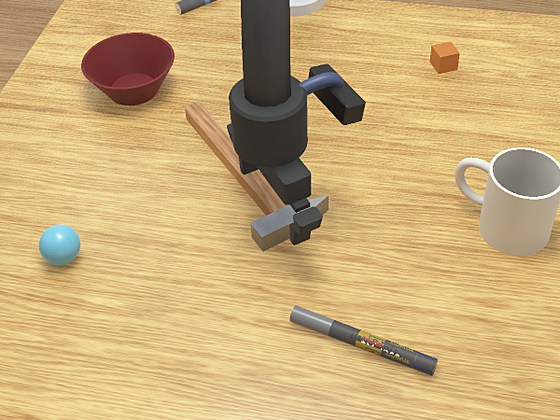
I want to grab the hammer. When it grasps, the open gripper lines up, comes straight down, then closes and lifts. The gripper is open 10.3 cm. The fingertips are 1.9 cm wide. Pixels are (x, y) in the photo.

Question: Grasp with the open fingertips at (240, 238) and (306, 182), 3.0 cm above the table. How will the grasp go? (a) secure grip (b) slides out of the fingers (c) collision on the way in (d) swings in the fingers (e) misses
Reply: e
